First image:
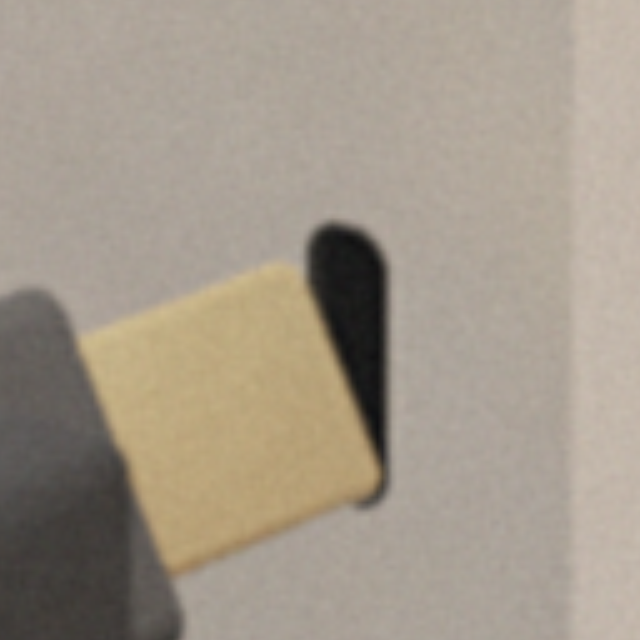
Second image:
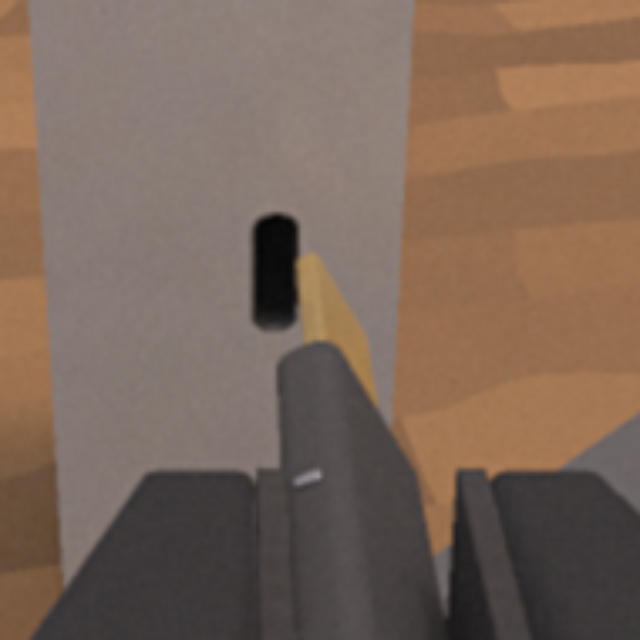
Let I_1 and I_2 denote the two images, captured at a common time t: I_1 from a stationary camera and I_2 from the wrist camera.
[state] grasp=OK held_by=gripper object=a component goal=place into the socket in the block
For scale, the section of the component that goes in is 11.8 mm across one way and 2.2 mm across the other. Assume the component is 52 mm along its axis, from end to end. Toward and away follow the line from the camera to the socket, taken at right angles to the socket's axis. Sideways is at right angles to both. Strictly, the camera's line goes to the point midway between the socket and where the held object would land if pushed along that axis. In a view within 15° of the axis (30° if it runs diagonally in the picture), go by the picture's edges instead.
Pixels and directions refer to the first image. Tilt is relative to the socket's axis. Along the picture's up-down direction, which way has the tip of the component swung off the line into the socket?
Downward

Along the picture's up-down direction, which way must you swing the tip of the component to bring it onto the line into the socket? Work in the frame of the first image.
Upward

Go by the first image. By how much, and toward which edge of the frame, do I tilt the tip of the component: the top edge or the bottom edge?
2.5° toward the top edge

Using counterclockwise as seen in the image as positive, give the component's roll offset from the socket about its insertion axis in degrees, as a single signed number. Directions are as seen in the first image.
28.5

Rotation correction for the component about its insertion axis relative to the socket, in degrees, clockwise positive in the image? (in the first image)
+28.5

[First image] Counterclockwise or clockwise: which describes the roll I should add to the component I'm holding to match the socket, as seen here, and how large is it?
Clockwise, 28.5°.

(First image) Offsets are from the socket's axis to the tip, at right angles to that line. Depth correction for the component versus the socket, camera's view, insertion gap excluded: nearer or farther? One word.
farther

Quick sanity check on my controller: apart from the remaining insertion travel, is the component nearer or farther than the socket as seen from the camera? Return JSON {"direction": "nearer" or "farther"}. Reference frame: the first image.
{"direction": "nearer"}

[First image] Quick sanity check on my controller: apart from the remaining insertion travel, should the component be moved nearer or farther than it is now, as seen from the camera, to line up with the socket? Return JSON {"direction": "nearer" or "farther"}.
{"direction": "farther"}
